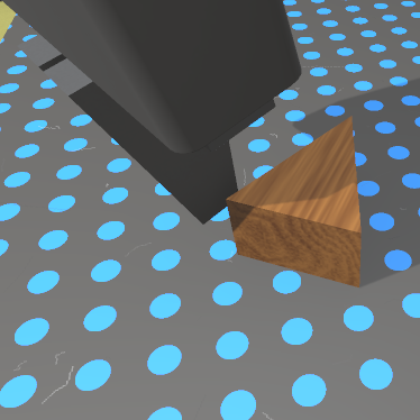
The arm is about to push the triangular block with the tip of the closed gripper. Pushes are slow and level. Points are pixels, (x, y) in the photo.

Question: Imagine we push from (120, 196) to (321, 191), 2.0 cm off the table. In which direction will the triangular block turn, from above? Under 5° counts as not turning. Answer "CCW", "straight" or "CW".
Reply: CCW
